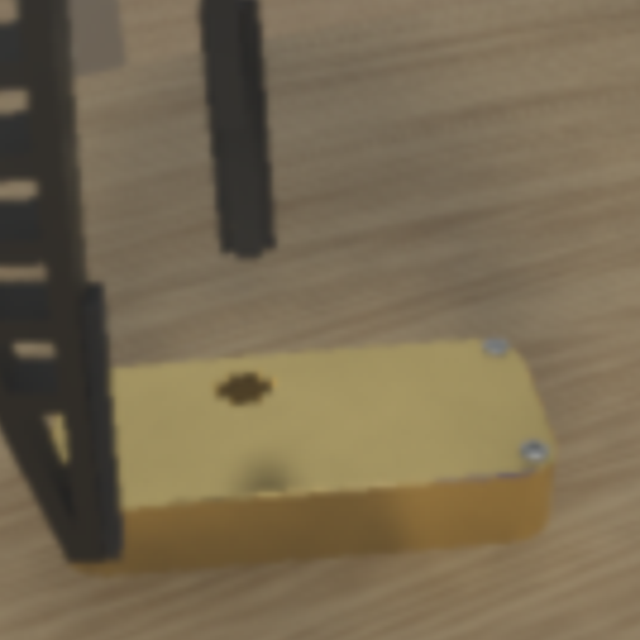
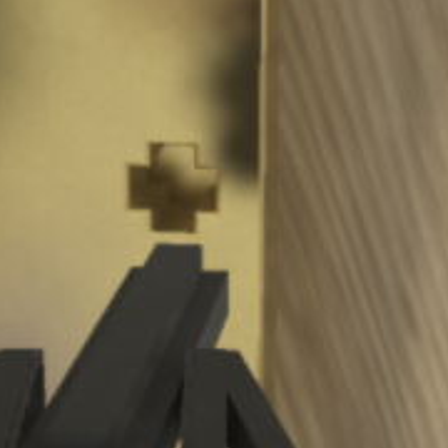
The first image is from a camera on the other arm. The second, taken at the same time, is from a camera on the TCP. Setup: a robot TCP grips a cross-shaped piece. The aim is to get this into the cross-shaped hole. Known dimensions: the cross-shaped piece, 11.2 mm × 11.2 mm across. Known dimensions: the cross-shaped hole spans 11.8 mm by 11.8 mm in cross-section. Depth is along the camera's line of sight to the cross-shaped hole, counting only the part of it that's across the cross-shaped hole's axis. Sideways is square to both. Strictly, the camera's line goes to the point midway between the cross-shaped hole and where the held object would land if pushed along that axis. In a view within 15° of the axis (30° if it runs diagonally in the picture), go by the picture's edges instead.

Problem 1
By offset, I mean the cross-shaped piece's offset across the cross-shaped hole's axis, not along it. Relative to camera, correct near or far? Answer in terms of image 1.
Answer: Near
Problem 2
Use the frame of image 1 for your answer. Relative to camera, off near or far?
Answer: Far
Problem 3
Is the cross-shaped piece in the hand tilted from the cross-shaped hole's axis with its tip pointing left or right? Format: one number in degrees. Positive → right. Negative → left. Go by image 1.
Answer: 0.0
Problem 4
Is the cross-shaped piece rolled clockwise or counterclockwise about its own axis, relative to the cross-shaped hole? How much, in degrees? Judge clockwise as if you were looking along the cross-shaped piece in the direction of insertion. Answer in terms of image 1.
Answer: 0.0 deg
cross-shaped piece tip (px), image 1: (247, 248)
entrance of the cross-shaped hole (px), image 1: (244, 387)
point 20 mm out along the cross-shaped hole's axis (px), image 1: (237, 304)
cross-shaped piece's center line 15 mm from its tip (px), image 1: (242, 180)
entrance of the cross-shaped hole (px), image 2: (171, 190)
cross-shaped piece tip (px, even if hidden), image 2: (181, 288)
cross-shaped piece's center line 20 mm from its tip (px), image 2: (148, 353)
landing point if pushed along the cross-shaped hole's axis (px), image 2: (217, 214)
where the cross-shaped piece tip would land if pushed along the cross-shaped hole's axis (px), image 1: (257, 369)
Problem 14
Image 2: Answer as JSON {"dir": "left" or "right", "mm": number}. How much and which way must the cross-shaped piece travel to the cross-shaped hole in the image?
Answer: {"dir": "left", "mm": 6.8}
